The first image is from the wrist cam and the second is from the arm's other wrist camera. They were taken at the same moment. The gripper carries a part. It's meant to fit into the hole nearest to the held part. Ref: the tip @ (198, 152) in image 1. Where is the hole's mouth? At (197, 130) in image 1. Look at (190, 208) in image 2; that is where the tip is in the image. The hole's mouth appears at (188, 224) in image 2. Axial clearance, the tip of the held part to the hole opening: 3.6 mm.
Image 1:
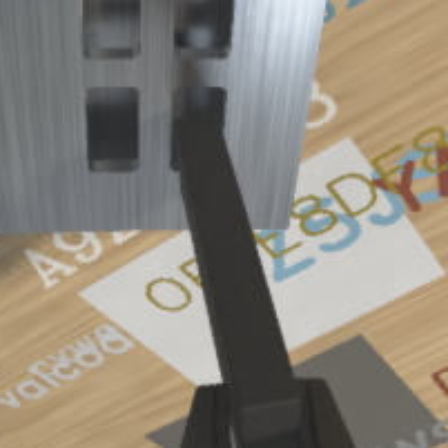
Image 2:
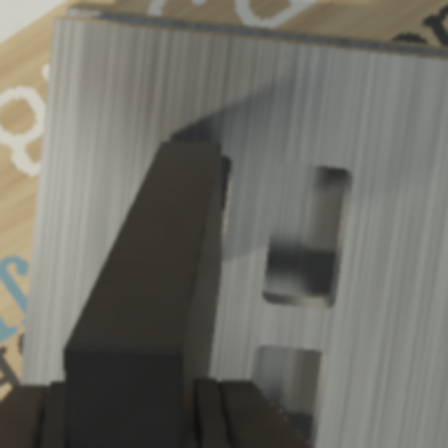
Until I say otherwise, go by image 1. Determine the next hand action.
Swing the part's back end 5° to the left, pivoting on its tip. Turn it 7° clockwise, as seen from its back end. Move the part 0.0038 m toward the viewer. Then slide it straight in.
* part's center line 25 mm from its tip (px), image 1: (215, 222)
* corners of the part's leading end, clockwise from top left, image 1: (174, 118), (215, 113), (219, 184), (182, 190)
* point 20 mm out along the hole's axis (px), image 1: (202, 183)
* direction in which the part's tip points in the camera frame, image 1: [-0.17, -0.76, 0.63]
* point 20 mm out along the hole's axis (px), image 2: (191, 264)
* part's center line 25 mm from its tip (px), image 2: (178, 257)
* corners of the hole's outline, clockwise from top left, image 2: (159, 148), (234, 156), (217, 298), (143, 290)
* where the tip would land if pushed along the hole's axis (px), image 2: (190, 201)
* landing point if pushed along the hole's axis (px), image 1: (197, 143)
